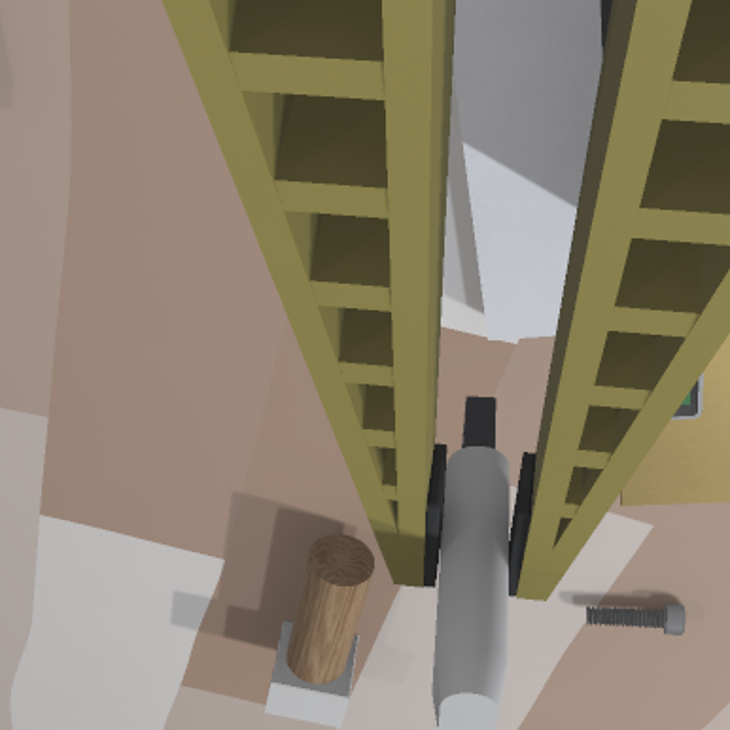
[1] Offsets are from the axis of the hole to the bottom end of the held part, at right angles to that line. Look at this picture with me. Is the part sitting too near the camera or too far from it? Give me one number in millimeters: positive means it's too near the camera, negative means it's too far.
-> -3.4 mm
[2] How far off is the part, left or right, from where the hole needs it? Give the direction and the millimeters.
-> 29.9 mm left
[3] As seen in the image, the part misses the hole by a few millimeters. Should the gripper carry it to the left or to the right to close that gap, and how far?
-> To the right, 29.9 mm
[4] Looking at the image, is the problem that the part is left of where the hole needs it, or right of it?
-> It's left of it.
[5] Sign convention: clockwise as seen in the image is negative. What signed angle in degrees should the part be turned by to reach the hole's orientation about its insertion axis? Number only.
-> 10
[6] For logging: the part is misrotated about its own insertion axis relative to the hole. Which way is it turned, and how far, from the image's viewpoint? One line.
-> clockwise 10 degrees
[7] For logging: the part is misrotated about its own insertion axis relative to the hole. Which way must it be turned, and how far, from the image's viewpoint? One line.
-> counterclockwise 10 degrees
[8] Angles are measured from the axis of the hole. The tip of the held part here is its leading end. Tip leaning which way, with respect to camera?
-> Toward the camera.
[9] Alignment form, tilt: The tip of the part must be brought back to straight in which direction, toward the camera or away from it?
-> The tip must be brought back 3° away from the camera.
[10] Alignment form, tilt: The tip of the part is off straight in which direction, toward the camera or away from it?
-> The tip is off straight by 3° toward the camera.
